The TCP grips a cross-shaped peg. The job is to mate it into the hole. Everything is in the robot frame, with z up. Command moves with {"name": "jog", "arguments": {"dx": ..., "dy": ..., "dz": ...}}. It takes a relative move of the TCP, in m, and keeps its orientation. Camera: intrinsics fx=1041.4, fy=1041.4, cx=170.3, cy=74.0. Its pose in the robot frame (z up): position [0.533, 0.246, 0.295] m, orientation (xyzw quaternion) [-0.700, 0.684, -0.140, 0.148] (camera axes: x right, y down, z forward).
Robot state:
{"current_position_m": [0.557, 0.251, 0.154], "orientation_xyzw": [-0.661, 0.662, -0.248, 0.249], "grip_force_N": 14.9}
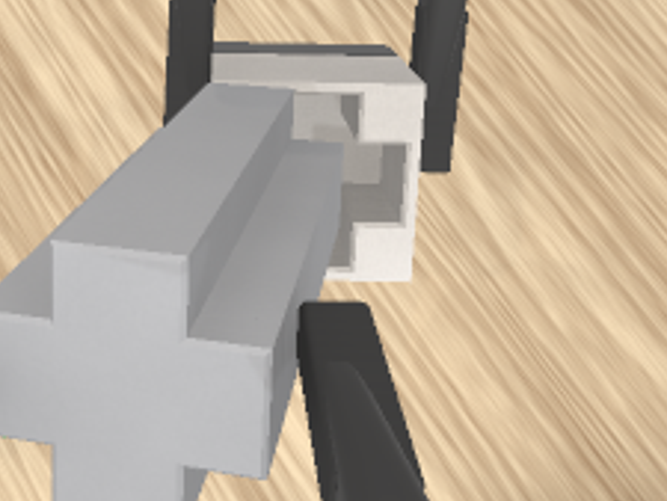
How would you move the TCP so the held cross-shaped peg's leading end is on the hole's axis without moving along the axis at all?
{"name": "jog", "arguments": {"dx": -0.003, "dy": -0.013, "dz": -0.002}}
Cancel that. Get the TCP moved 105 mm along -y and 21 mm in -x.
{"name": "jog", "arguments": {"dx": -0.021, "dy": -0.105, "dz": 0.000}}
